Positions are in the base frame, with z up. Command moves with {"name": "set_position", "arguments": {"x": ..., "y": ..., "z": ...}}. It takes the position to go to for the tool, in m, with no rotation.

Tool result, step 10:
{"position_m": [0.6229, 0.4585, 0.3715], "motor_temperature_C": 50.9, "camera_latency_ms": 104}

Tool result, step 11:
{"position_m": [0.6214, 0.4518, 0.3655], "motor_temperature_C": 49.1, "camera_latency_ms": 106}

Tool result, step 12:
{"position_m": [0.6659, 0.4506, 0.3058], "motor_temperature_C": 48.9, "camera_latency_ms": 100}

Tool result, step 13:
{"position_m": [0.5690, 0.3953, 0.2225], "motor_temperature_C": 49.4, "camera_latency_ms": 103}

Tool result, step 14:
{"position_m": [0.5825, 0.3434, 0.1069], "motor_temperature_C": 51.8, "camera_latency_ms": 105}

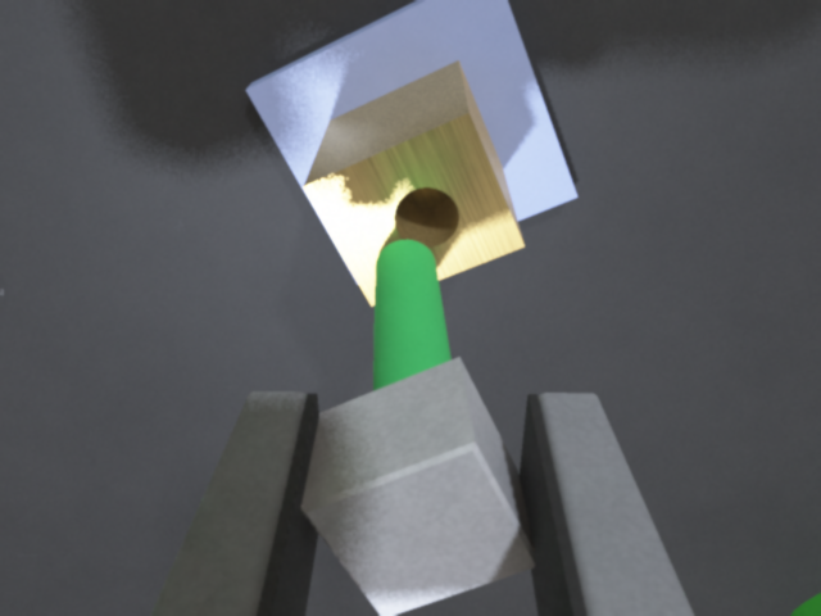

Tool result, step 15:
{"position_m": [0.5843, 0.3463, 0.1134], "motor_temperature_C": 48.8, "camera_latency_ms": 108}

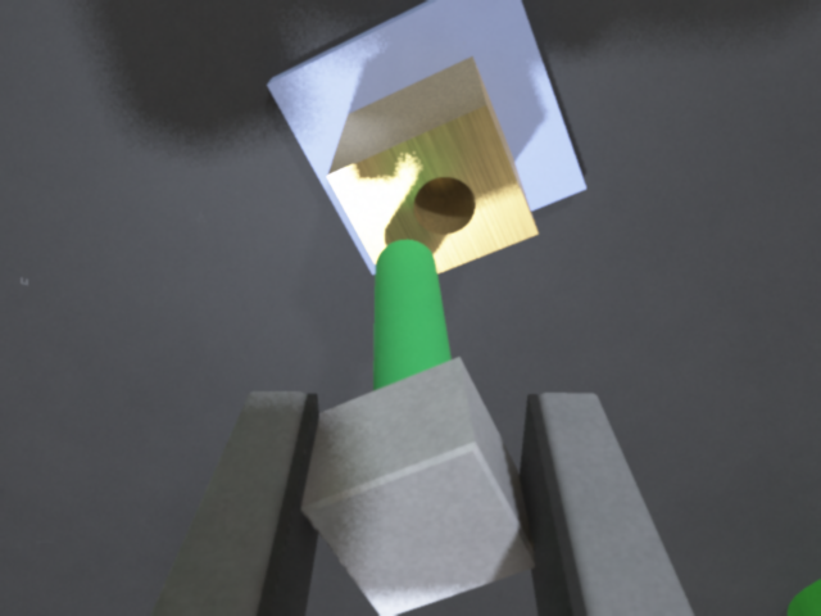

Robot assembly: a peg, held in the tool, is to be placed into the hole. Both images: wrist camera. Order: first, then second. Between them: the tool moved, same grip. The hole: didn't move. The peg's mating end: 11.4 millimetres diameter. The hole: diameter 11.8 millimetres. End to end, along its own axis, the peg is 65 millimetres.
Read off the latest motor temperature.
48.8 C
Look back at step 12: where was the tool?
[0.6659, 0.4506, 0.3058]
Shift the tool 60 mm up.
{"name": "set_position", "arguments": {"x": 0.5843, "y": 0.3463, "z": 0.1734}}
